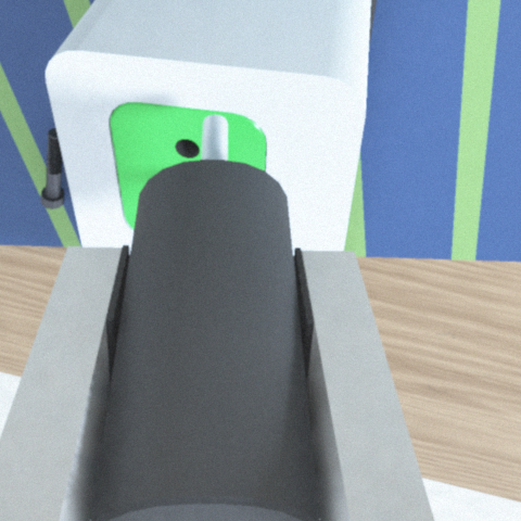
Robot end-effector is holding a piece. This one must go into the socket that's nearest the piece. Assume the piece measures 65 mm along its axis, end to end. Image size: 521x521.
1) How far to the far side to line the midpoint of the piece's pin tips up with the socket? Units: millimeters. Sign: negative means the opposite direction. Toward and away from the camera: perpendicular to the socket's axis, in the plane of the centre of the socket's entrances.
14.7
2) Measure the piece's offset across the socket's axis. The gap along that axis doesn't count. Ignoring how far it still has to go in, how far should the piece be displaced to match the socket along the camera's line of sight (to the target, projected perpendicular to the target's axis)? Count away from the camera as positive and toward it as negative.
+14.7 mm
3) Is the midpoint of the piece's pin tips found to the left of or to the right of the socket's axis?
right
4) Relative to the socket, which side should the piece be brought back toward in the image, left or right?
Left
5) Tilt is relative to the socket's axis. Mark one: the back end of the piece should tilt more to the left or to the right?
left
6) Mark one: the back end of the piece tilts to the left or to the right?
right
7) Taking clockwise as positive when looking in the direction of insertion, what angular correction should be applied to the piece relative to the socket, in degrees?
-2.1°
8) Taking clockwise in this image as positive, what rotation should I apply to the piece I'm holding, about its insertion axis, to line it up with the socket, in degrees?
-2.1°
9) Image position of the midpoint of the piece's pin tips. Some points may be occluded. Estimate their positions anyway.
(214, 162)
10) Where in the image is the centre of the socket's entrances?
(189, 183)
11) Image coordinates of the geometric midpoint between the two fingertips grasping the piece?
(211, 287)
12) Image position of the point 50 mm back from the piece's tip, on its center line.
(208, 429)
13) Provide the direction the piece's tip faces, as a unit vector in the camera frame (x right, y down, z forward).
[-0.01, -0.64, 0.77]
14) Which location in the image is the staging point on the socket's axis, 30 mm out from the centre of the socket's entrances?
(148, 301)
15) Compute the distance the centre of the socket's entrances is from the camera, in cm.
13.6 cm
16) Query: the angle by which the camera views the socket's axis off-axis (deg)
45.8 deg
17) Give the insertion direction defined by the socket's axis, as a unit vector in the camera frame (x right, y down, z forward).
[0.18, -0.62, 0.76]
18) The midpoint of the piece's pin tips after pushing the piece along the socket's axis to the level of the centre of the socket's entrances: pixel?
(221, 138)
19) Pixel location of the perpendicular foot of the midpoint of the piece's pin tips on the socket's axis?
(181, 207)
